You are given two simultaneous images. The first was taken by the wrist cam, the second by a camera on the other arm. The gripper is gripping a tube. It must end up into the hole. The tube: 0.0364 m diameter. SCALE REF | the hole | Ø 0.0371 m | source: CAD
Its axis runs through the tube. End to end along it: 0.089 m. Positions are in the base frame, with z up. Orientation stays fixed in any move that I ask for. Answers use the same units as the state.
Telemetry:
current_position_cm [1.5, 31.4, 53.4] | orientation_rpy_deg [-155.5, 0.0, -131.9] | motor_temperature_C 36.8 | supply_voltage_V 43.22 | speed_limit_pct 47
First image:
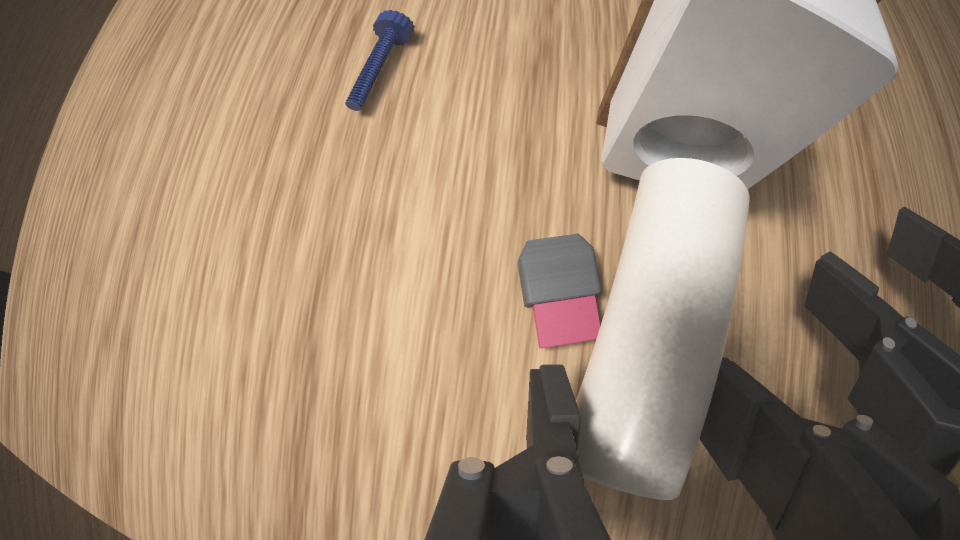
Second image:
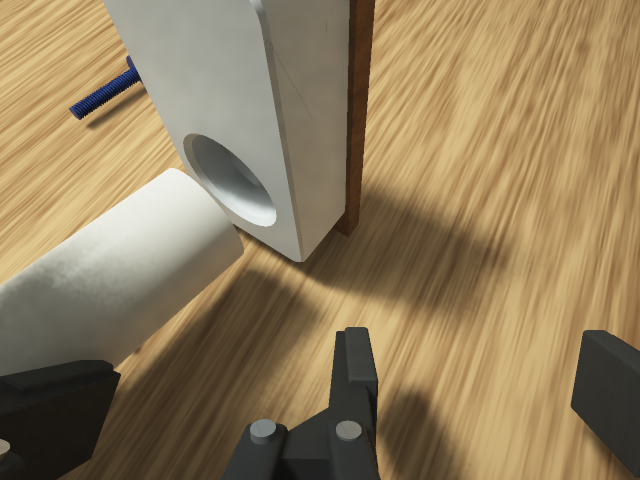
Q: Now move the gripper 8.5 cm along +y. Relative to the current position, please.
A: [0.0, 8.5, 0.0]
